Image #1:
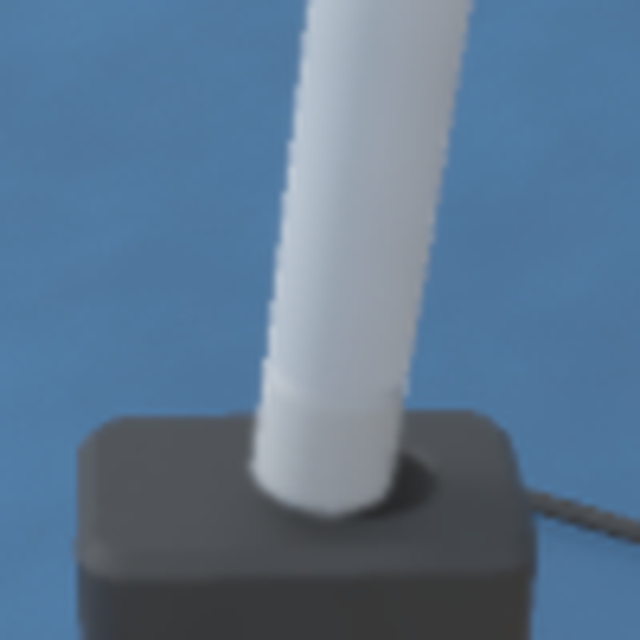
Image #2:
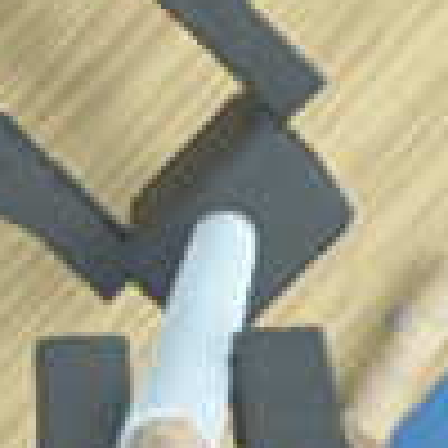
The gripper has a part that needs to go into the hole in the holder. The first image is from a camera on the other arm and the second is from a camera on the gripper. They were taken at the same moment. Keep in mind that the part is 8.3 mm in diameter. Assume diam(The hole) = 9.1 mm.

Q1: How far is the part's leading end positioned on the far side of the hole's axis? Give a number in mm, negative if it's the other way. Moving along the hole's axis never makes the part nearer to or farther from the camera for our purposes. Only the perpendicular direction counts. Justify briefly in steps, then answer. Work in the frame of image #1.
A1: Image #1: leading end at (320, 484), hole at (362, 476)
Image #2: leading end at (224, 241), hole at (219, 263)
Let g be the gap along the axis, d the offset away from image #1's camera, and s the offset to the right in image #1
s ≈ -2.6 mm
In image #1 it looks -0.6 mm out along the axis: 0.86 g + 0.51 d + 0.01 s = -0.6
In image #2 it looks -2.8 mm out along the axis: 0.23 g + 0.85 d + 0.47 s = -2.8
Solving: g = 0.5 mm, d = -2.0 mm
=> -2.0

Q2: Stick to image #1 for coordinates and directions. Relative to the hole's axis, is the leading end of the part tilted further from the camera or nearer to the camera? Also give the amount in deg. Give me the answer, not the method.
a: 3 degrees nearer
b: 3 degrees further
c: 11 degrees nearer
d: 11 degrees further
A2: b

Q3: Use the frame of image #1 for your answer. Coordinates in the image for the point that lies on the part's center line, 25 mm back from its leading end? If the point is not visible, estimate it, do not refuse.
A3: (375, 98)

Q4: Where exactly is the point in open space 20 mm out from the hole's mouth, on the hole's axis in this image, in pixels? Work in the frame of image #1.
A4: (375, 167)

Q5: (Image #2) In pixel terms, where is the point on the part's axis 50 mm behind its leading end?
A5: (194, 355)

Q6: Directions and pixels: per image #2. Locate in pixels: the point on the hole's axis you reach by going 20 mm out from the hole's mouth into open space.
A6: (226, 301)

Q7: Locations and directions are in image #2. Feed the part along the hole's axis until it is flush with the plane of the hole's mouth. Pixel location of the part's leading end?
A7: (224, 240)

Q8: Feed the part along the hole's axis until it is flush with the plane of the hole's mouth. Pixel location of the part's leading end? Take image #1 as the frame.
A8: (319, 491)
